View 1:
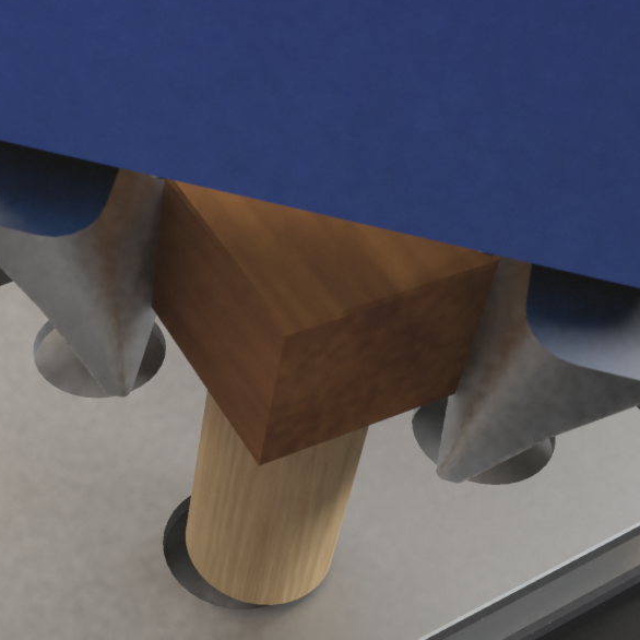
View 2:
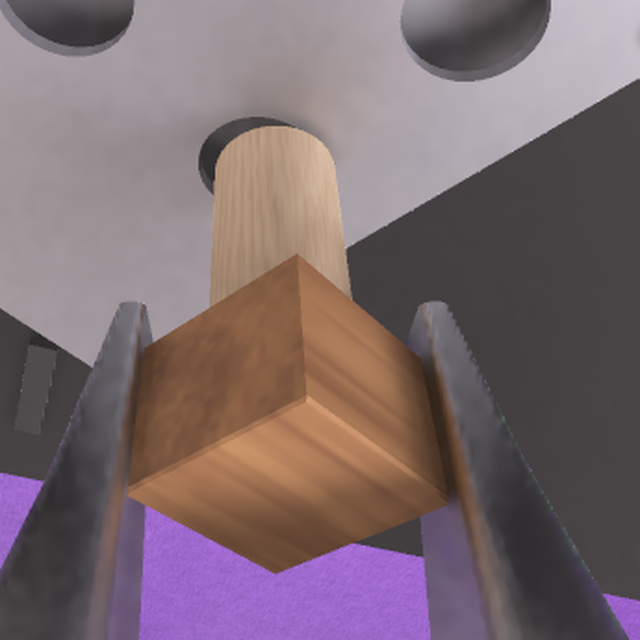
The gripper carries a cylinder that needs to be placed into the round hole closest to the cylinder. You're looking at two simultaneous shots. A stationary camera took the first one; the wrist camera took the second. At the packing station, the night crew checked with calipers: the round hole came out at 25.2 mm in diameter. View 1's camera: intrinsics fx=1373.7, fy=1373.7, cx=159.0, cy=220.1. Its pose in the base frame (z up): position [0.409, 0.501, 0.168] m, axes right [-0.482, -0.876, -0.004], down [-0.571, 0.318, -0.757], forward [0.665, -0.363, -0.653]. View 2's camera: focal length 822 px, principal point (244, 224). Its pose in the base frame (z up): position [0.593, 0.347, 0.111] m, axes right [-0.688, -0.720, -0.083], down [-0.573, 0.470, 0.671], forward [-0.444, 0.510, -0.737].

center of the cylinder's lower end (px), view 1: (259, 540)
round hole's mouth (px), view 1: (239, 543)
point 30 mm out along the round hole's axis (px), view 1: (246, 422)
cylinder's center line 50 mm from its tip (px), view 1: (304, 327)
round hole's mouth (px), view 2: (259, 168)
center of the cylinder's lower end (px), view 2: (274, 175)
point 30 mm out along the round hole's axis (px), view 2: (247, 273)
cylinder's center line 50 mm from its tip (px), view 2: (283, 374)
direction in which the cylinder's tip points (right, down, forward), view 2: [0.00, -0.67, 0.74]
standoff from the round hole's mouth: 2.0 mm
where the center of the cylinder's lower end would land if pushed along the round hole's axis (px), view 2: (275, 168)
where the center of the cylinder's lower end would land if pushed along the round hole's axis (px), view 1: (258, 547)
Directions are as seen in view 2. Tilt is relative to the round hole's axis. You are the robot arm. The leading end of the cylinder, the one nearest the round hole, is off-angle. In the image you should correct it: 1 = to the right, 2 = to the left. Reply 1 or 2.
1
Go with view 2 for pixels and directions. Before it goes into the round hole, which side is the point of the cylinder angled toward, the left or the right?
It's angled toward the left.
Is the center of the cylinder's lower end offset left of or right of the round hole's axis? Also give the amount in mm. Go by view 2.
right, 3.3 mm
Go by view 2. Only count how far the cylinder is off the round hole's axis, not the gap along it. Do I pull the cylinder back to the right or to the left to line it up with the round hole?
left
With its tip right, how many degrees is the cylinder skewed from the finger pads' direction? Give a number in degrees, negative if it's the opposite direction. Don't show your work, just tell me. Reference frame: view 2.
0
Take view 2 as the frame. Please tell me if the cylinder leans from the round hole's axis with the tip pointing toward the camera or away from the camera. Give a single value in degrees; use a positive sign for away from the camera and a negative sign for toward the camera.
1
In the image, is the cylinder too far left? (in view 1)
No
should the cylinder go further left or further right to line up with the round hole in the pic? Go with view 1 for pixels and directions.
further left
